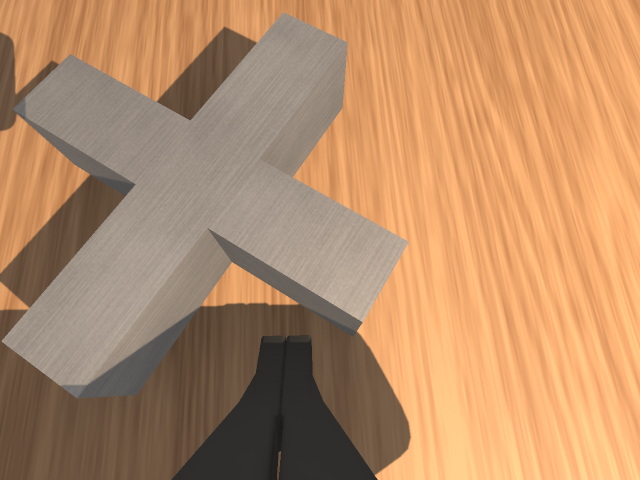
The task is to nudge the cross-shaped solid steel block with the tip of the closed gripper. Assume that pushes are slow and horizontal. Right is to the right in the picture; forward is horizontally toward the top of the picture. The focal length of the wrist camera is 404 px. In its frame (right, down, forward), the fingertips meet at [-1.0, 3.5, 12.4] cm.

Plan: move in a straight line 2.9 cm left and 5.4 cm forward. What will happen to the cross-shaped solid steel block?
It slides along with almost no turn.

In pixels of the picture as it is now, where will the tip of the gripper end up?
[209, 193]

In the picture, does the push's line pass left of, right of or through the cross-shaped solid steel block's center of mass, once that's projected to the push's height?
Through it
